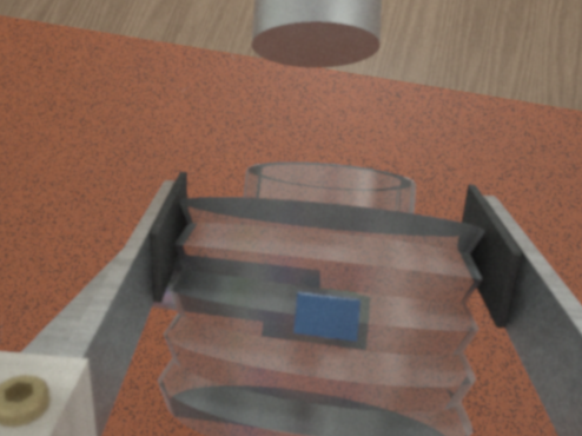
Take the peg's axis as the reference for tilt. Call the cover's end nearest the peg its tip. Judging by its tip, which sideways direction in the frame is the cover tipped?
Right

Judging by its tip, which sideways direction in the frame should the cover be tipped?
Left

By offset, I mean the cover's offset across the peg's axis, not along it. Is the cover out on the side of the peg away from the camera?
Yes

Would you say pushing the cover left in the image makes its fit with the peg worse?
No
